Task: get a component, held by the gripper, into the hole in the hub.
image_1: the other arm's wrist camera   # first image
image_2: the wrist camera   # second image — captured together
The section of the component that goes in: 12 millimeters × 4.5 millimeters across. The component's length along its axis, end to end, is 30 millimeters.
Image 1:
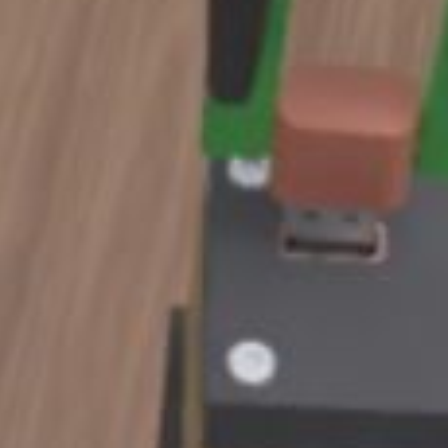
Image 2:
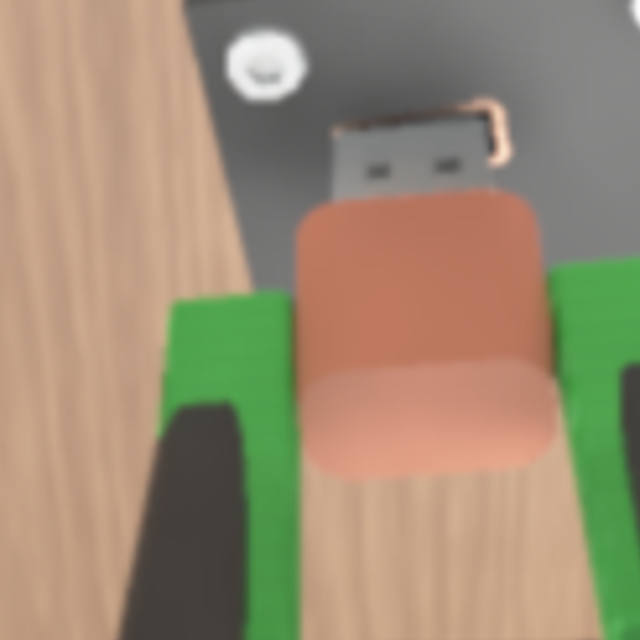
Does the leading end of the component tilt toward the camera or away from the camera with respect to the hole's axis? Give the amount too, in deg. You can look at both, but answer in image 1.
3° away

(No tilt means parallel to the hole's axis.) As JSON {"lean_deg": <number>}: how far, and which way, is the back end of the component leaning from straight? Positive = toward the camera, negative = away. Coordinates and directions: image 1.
{"lean_deg": 3}

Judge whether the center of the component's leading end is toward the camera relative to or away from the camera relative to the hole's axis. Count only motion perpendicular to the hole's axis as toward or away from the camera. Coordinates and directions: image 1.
Away

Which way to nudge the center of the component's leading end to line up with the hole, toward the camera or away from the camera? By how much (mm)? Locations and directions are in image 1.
0.9 mm toward

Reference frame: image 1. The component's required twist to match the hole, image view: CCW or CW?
CCW

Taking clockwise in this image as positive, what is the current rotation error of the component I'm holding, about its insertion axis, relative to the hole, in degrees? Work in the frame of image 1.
+5°
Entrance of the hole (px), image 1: x=331, y=239
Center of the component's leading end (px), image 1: x=328, y=225
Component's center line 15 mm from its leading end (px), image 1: x=338, y=164
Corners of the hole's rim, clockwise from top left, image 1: x=284, y=222, x=378, y=226, x=379, y=257, x=284, y=253
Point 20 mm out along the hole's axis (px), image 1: x=349, y=151
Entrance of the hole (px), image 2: x=421, y=143
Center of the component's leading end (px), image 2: x=412, y=147
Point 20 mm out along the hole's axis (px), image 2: x=437, y=300
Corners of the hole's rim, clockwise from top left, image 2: x=339, y=130, x=493, y=105, x=501, y=156, x=350, y=180
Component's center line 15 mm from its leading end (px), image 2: x=419, y=272
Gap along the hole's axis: 1.9 mm
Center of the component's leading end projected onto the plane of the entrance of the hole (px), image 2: x=410, y=134
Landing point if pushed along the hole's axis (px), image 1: x=326, y=233
